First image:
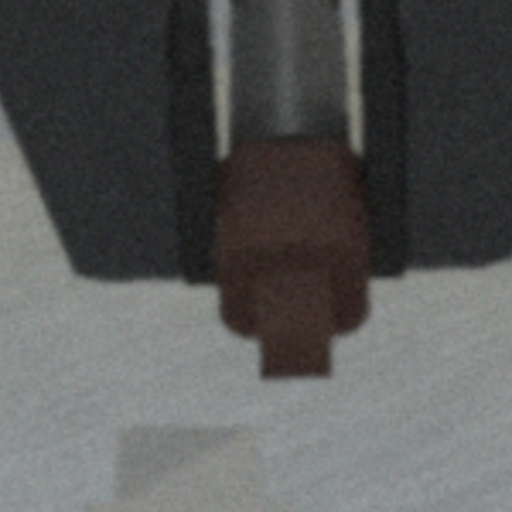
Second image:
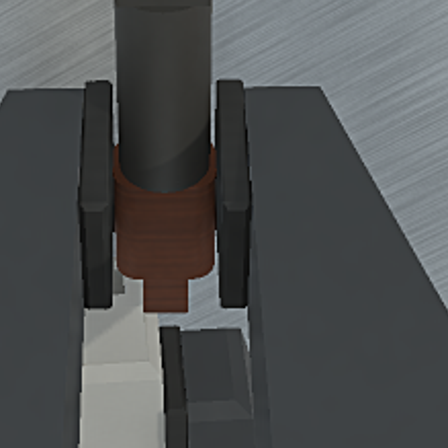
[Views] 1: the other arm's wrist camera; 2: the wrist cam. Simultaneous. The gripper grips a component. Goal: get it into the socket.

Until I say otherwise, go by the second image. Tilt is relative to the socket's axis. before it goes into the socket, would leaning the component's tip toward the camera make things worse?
no
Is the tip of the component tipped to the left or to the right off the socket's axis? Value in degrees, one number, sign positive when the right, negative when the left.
-1
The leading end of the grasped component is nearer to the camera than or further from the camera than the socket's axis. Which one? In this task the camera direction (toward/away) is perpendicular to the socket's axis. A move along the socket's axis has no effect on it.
Nearer
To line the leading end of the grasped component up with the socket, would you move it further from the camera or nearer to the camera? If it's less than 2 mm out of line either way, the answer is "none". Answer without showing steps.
Further
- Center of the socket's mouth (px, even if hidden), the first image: (189,473)
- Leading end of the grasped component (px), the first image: (296,359)
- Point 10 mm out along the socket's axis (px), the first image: (189,370)
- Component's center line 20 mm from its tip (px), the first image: (290,165)
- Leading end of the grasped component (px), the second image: (165,301)
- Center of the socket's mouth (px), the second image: (101,282)
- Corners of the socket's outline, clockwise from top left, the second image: (78,272), (123,269), (124,293), (78,295)
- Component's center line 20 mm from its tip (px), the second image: (164,139)
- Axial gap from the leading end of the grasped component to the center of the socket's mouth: 2.9 mm
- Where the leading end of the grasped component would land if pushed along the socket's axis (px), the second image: (166,323)
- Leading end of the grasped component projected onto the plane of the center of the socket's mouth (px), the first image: (297,389)
